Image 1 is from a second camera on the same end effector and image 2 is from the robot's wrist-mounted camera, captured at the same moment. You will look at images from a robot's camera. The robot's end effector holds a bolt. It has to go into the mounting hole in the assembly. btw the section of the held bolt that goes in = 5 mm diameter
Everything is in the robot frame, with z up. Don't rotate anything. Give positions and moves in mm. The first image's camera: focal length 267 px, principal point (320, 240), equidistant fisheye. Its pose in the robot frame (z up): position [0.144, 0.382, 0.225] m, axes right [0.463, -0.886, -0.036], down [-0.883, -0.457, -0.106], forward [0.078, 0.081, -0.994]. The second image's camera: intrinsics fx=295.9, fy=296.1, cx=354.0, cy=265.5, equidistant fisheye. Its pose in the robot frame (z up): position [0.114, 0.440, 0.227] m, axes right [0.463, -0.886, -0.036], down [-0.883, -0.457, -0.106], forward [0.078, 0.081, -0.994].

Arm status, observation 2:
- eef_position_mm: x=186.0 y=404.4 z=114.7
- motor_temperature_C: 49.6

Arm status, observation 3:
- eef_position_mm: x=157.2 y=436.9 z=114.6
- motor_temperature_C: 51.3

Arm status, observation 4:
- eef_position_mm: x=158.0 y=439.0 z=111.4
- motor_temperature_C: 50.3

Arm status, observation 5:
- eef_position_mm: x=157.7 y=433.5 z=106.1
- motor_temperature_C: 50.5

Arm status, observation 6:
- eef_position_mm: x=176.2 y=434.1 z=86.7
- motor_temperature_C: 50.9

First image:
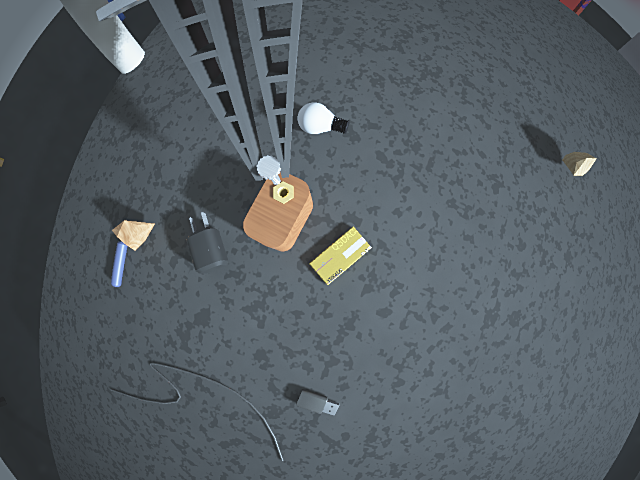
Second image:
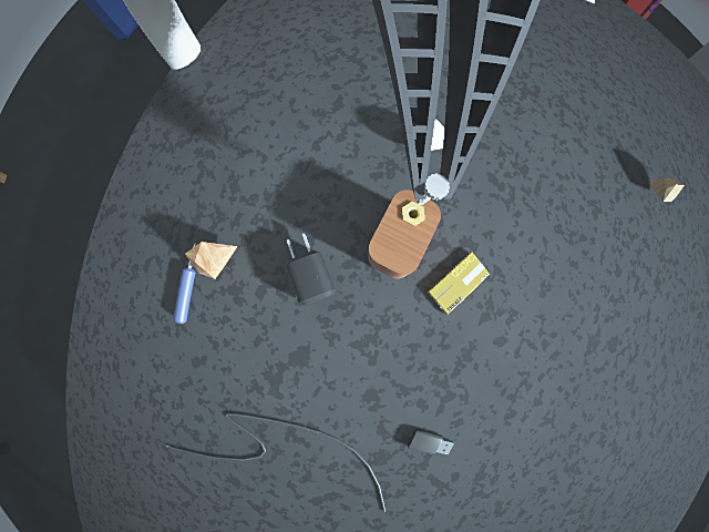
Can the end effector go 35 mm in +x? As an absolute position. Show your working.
Now at x=176.2 y=434.1 z=86.7
Move by x=35.0 y=0.0 z=0.0
x: 176.2 + 35.0 = 211.2
y: 434.1 + 0.0 = 434.1
z: 86.7 + 0.0 = 86.7
So: x=211.2 y=434.1 z=86.7
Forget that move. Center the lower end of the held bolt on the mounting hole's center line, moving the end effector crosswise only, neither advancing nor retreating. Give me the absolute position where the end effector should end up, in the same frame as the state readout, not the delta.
x=176.2 y=434.3 z=86.7
